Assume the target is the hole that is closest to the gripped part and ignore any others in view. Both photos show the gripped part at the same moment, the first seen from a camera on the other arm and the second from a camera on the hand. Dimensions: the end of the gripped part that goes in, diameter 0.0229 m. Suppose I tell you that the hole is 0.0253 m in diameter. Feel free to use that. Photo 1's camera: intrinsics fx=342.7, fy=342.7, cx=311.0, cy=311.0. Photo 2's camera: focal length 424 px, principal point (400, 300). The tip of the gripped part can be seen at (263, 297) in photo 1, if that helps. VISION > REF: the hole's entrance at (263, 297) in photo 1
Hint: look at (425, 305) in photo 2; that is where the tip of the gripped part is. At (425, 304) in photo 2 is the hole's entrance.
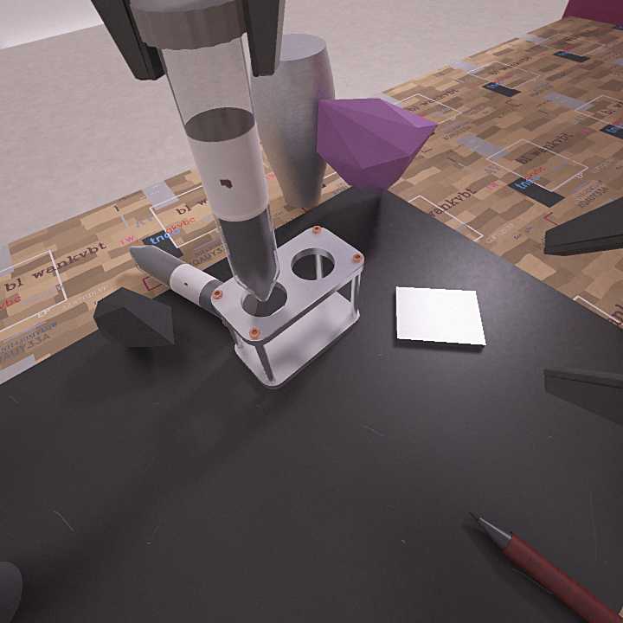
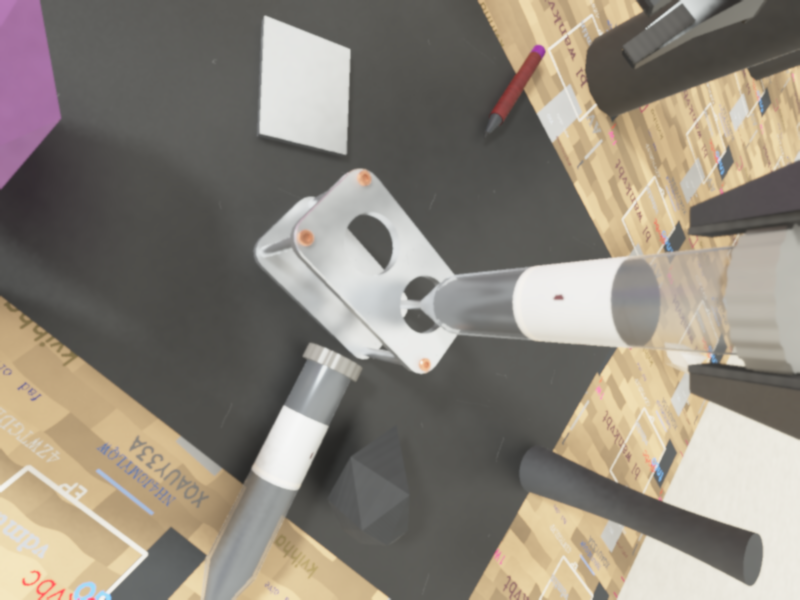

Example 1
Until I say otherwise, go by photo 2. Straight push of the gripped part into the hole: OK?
Yes. It's lined up and straight, so slide it straight in.

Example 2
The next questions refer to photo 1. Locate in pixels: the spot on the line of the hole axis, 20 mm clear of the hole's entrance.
(256, 272)

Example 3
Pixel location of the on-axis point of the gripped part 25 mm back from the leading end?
(255, 264)

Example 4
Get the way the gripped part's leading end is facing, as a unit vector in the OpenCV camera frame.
[0.04, 0.59, 0.81]

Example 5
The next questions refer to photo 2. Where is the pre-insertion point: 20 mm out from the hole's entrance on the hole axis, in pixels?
(455, 305)

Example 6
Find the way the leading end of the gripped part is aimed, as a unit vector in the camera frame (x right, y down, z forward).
[-0.53, 0.02, 0.85]

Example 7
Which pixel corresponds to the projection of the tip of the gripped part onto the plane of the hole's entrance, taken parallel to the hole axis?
(425, 305)

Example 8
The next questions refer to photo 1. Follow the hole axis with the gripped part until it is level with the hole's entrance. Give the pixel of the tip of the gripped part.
(263, 297)
